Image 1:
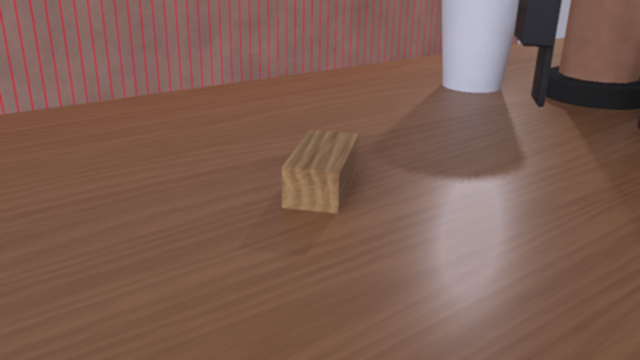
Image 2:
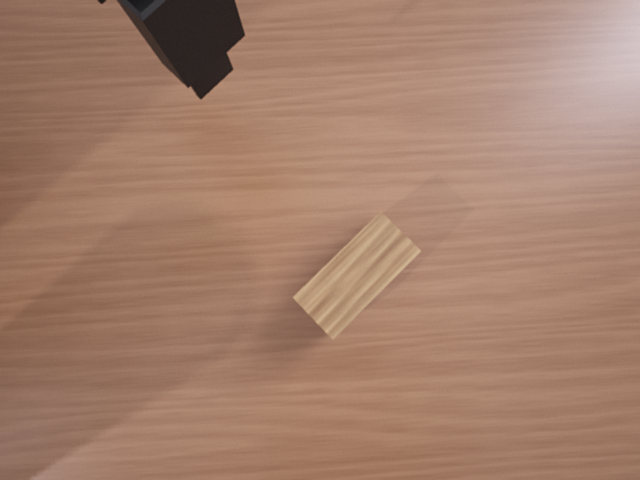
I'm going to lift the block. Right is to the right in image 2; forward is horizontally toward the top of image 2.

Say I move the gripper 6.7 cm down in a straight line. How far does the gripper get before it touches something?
About 5.8 cm
